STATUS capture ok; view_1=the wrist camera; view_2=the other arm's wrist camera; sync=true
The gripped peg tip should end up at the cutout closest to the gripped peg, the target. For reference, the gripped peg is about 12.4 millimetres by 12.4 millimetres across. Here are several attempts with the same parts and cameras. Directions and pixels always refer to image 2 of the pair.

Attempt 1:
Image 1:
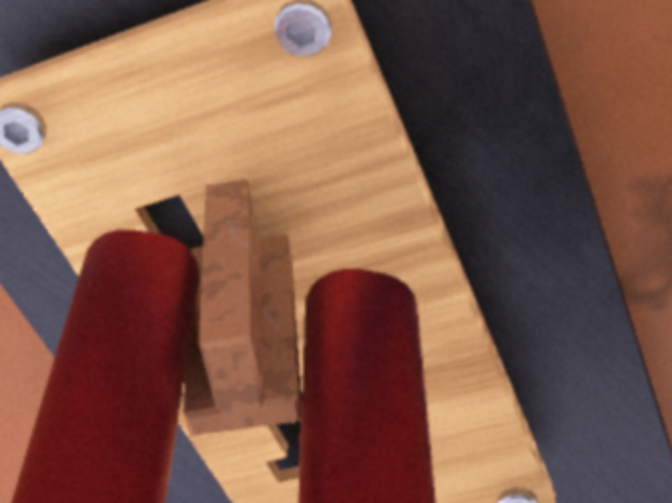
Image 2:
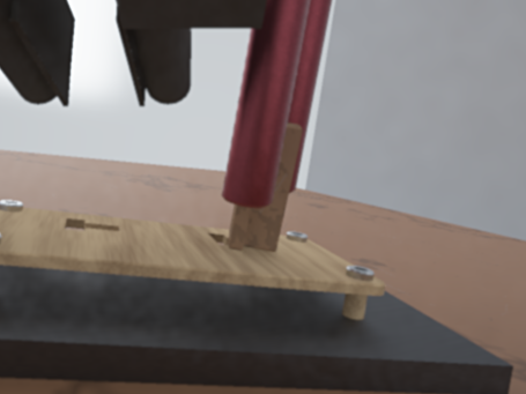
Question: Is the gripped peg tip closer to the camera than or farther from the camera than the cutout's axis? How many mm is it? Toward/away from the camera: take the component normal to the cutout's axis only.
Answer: Closer, 7.9 mm
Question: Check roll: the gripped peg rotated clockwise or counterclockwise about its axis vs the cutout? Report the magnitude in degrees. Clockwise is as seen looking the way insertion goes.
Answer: Clockwise, 15 degrees
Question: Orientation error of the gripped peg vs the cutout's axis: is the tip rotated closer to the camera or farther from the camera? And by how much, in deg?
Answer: Farther, 9 degrees
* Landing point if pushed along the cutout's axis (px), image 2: (251, 249)
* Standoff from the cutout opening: 1.1 mm

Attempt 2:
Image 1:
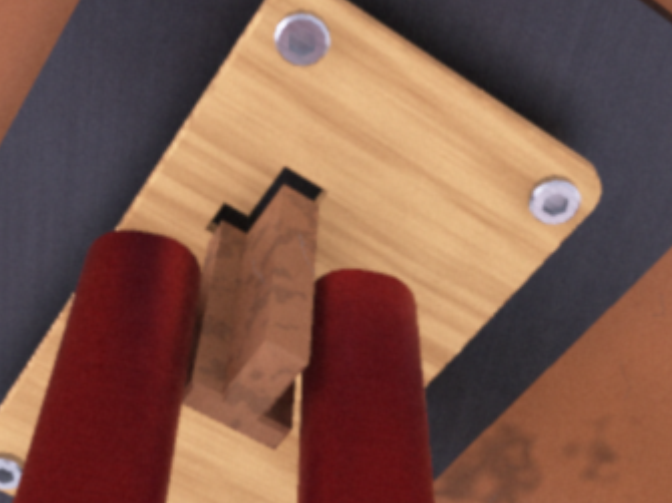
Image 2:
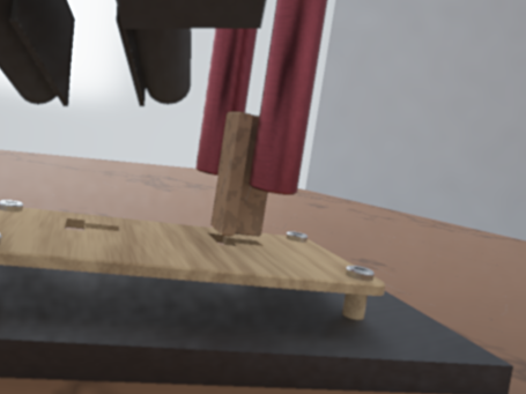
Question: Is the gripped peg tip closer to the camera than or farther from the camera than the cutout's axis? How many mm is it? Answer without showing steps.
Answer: Closer, 0.1 mm
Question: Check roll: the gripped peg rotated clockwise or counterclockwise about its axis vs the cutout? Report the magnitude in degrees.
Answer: 0 degrees
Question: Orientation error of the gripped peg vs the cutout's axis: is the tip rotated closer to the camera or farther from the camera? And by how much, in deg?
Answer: 0 degrees
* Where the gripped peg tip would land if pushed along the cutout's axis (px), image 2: (235, 240)
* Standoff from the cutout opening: 2.2 mm

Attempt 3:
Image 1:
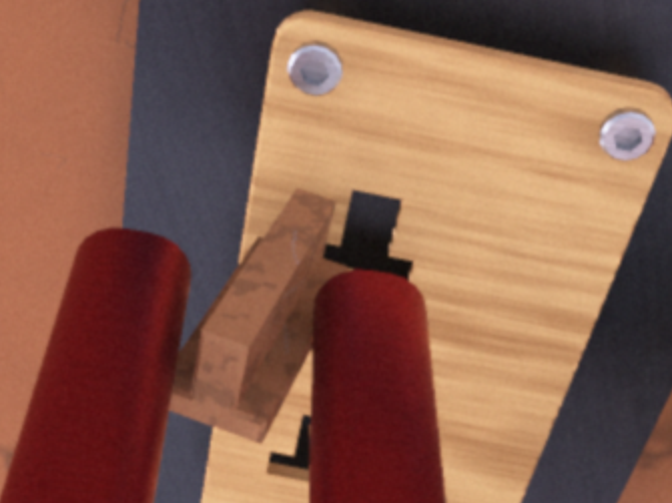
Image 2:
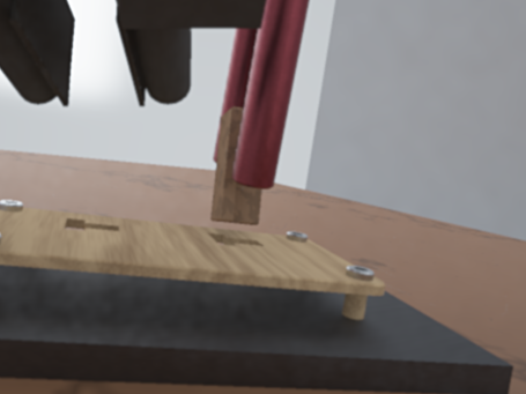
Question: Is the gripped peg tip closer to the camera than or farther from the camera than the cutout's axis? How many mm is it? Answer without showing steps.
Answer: Farther, 7.7 mm
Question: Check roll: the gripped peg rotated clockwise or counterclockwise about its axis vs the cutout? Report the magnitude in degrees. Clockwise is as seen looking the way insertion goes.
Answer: Clockwise, 2 degrees
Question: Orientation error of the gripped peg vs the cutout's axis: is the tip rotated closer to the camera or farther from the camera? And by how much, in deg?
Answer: Closer, 11 degrees
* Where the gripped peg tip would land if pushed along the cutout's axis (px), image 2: (233, 235)
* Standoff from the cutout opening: 3.5 mm
